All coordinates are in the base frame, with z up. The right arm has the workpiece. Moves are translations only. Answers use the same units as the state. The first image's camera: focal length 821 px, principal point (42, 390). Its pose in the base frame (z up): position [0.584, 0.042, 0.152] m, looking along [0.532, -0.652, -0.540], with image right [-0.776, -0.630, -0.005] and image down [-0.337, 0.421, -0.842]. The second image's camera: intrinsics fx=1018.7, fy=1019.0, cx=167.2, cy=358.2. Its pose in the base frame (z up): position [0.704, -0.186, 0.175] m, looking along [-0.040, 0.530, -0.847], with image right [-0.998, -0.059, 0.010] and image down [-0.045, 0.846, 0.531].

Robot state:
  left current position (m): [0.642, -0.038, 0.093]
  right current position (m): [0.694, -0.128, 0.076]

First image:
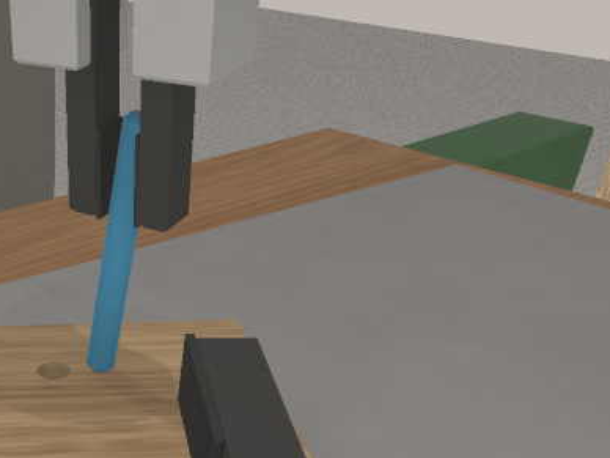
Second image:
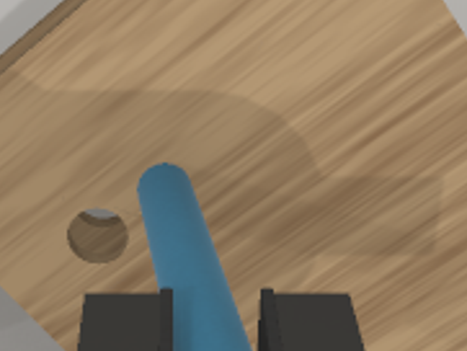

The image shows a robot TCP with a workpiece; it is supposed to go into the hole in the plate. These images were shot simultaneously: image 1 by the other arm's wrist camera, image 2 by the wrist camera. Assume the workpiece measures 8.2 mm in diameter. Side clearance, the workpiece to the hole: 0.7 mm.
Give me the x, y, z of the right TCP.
[0.694, -0.128, 0.076]
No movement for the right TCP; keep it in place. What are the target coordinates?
[0.694, -0.128, 0.076]
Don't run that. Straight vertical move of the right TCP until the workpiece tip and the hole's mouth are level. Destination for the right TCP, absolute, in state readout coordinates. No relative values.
[0.694, -0.128, 0.076]
